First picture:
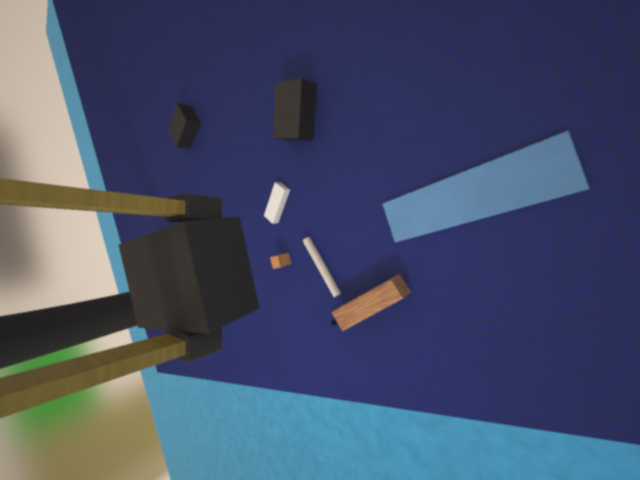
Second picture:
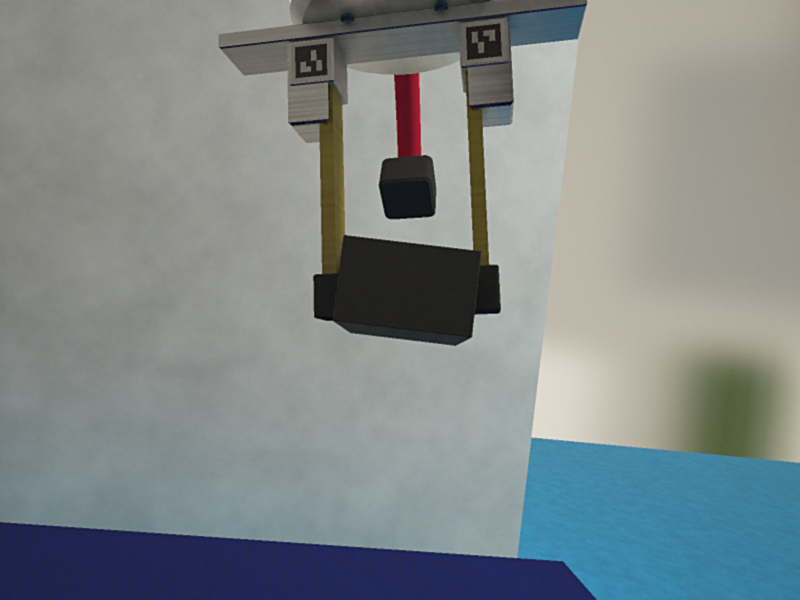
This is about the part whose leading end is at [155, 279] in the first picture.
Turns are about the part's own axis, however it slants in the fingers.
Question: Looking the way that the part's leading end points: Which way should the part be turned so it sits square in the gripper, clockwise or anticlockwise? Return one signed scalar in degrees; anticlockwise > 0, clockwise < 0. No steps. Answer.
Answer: -9

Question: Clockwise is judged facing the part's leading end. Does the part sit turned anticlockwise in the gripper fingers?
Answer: no
